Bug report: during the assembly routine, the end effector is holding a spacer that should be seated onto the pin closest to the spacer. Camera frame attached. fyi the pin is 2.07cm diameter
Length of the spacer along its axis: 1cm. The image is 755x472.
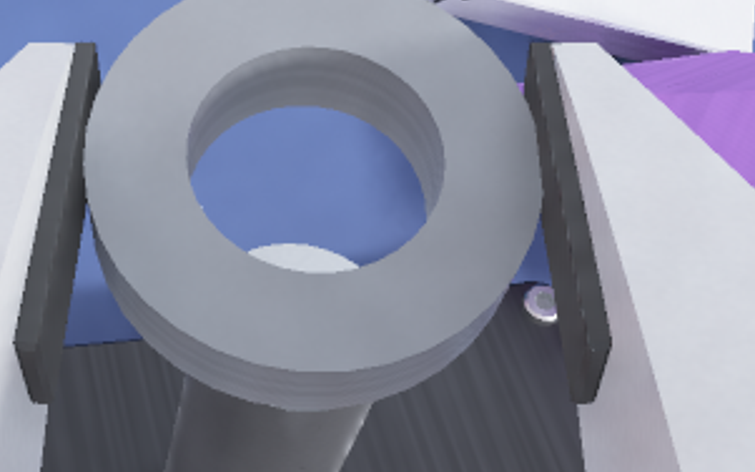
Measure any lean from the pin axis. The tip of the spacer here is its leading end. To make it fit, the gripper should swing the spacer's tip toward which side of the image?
Left

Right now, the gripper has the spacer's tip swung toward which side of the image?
Right

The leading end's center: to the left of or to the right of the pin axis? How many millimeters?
2.7 mm left

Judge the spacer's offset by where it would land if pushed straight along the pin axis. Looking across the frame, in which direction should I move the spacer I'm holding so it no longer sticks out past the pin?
To the right.
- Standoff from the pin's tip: 22.3 mm
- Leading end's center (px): (306, 208)
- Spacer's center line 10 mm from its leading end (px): (316, 156)
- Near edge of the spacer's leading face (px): (245, 400)
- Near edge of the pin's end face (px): (273, 406)
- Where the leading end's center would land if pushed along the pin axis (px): (269, 329)
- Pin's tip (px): (299, 324)
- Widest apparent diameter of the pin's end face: 199 px
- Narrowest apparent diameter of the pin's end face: 164 px

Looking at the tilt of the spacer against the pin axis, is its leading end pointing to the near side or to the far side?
Far side

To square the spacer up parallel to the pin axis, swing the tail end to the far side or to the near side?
Far side

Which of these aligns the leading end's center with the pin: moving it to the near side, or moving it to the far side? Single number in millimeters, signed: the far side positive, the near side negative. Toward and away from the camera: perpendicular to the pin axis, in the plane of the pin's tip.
1.6

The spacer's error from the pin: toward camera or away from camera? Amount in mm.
Toward camera, 1.6 mm.
